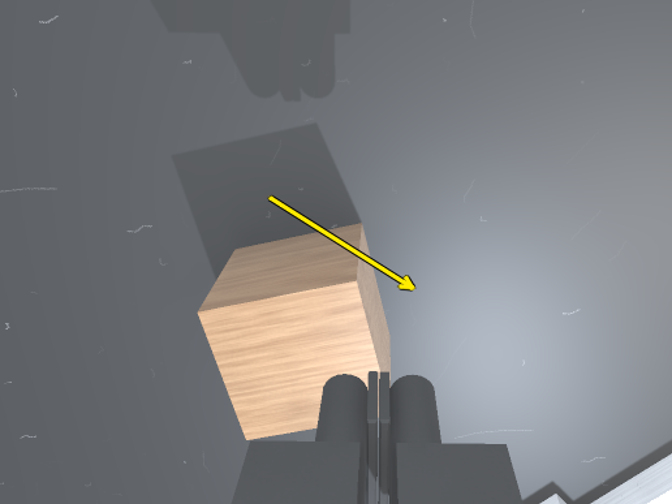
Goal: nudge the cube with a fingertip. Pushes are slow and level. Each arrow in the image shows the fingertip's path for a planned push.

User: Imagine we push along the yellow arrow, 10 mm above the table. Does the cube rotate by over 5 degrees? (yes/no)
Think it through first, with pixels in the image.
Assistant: The push goes from (270, 198) to (412, 287).
In the image, it goes mostly right.
The center of mass is at (307, 325). Projected to the push's height, it's at (311, 306).
The push's line passes above the center of mass.
Pushing right, above the center of mass, turns it clockwise.
Answer: yes
